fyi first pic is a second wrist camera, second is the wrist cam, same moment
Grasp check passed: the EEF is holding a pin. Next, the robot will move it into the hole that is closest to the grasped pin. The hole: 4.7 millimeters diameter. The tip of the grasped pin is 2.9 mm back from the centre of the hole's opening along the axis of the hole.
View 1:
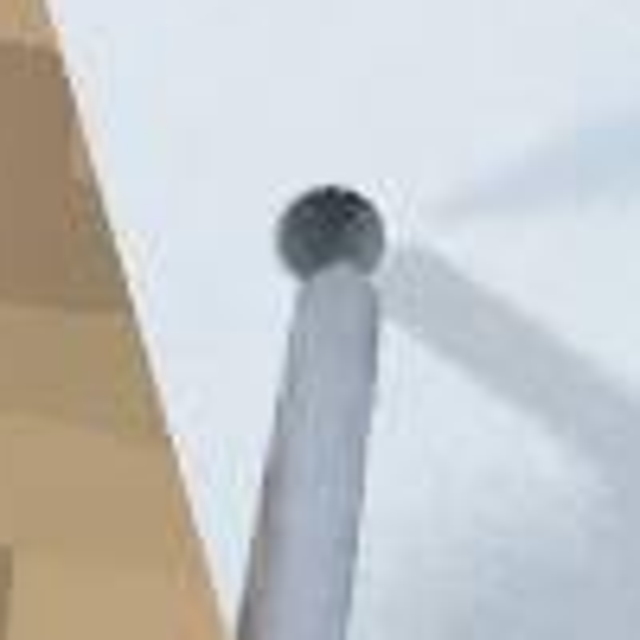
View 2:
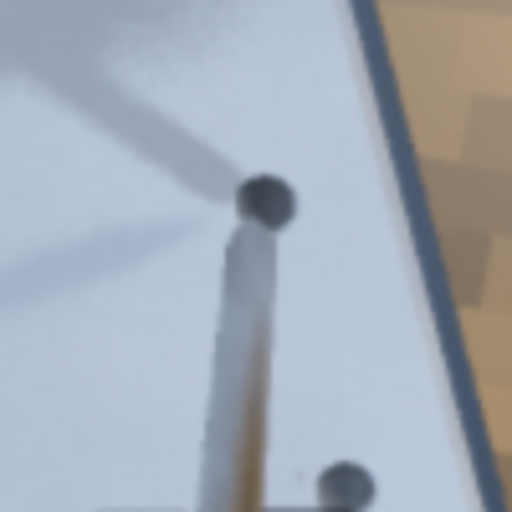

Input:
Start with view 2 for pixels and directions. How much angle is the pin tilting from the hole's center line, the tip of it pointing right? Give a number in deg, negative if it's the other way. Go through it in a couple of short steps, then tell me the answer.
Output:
Tip at (254, 219)
30 mm back along its center line: (239, 400)
If it were straight, that would be at (242, 400)
The difference has a component of 3.3 px left
At about 16.35 px/mm, that's 3.3 / 16.35 = 0.2 mm
Its rear end leans asin(0.2 / 30) = 0° that way
Answer: 0
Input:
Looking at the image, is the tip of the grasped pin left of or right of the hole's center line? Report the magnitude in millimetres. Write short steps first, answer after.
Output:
Tip at (254, 219), hole at (264, 205)
Gap along the axis ≈ 2.9 mm
Pushed straight in, it lands at (255, 205)
Its miss has a component of 9.3 px left
Scale that way ≈ 12.89 px/mm
Offset = 9.3 / 12.89 = 0.7 mm
Answer: Left, 0.7 mm
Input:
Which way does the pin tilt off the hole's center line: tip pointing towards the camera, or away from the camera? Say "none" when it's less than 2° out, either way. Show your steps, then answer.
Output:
If it were straight, the pin would be seen about 21° from end-on
It's seen about 21° from end-on
Its rear end leans 21 - 21 = 0°
Answer: none
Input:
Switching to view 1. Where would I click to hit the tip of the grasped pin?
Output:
(344, 264)
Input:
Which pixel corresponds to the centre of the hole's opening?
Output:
(331, 240)
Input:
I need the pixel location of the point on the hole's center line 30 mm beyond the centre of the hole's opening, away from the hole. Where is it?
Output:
(280, 532)
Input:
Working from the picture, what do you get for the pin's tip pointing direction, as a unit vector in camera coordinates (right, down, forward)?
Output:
[-0.01, -0.17, 0.99]
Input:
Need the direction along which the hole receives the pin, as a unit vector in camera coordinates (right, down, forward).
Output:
[-0.01, -0.17, 0.99]
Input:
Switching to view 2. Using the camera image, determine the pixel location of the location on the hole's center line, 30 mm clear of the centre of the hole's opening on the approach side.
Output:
(255, 379)
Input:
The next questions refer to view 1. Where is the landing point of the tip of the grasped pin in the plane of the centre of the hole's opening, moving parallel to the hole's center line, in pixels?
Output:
(348, 240)
